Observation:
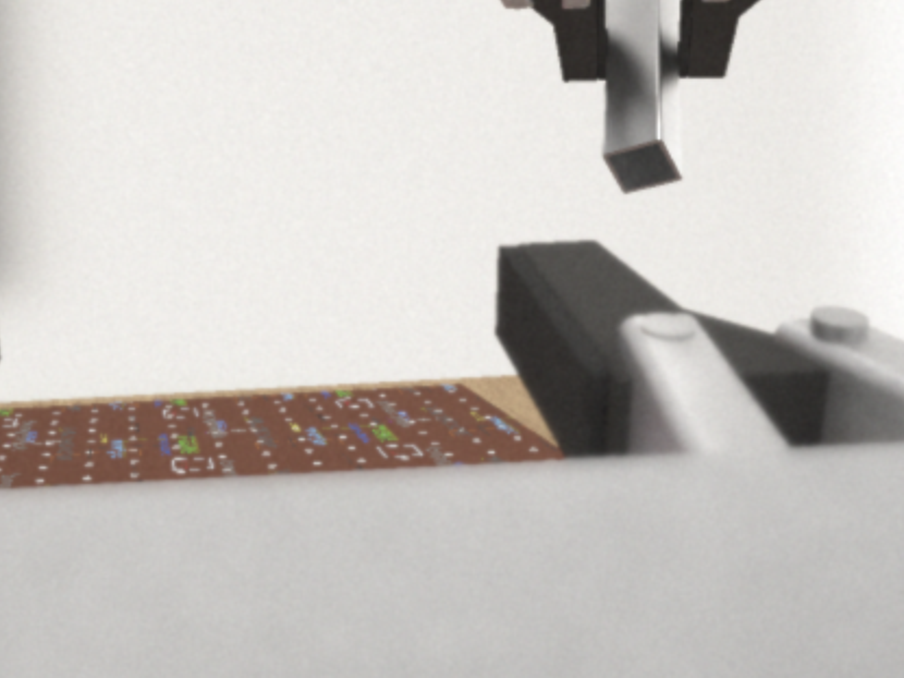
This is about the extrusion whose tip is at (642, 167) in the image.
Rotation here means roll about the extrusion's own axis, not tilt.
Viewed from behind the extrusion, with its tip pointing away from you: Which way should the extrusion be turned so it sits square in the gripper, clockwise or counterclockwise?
Counterclockwise
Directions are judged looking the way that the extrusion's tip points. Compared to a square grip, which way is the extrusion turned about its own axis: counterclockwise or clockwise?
Clockwise
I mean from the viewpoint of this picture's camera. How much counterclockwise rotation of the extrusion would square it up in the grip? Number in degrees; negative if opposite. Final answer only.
-21.5
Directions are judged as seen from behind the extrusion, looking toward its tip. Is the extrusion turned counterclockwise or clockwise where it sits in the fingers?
Clockwise
